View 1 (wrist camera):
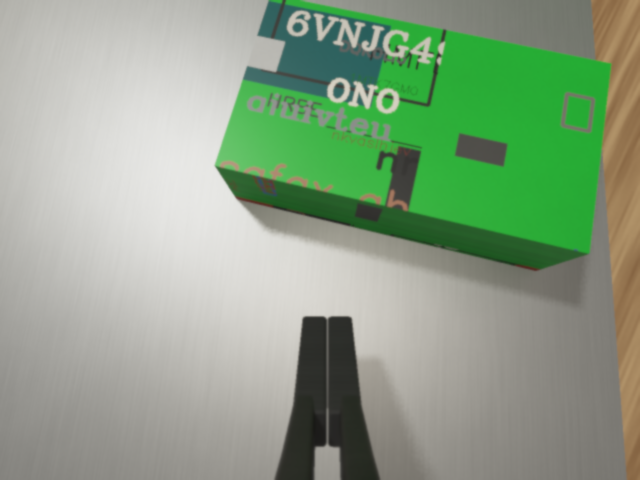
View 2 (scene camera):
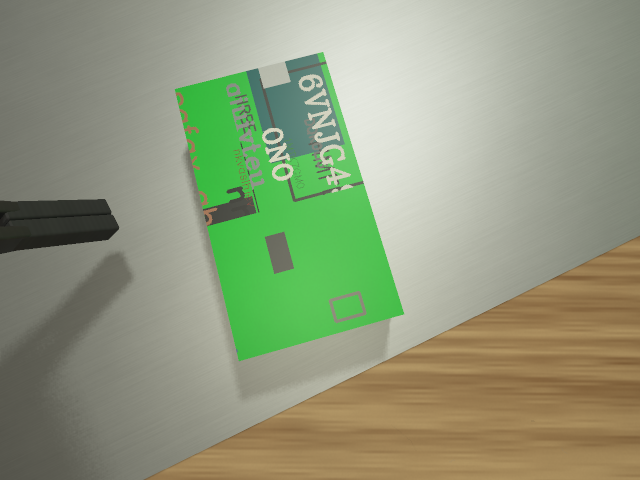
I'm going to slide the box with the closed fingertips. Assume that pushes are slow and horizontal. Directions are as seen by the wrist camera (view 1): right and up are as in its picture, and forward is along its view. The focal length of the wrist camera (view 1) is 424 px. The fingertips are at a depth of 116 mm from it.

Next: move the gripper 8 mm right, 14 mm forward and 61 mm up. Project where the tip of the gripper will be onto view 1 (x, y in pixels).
[352, 122]

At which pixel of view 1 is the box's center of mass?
[407, 137]

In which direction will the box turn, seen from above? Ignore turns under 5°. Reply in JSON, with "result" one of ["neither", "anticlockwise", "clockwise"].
{"result": "clockwise"}
